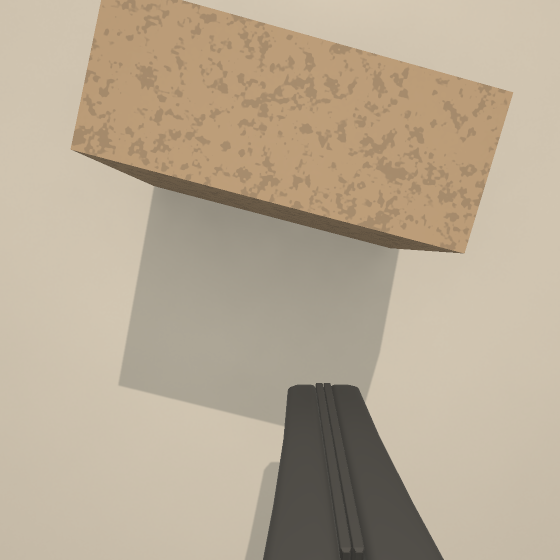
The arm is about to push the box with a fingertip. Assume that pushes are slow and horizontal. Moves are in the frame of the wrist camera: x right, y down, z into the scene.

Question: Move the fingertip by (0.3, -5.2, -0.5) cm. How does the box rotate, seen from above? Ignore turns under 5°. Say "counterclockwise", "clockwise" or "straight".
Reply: counterclockwise
